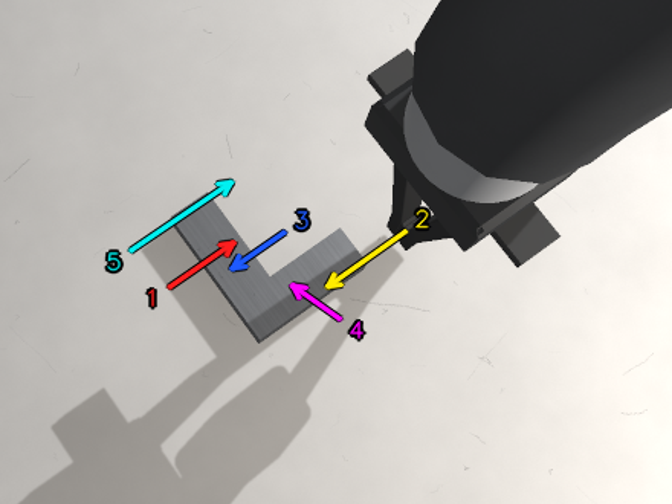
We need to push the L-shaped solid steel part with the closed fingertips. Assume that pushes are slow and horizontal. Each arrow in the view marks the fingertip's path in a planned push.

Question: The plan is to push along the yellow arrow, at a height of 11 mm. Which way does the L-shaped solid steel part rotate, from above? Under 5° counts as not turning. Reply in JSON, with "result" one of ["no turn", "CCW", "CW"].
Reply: {"result": "CW"}
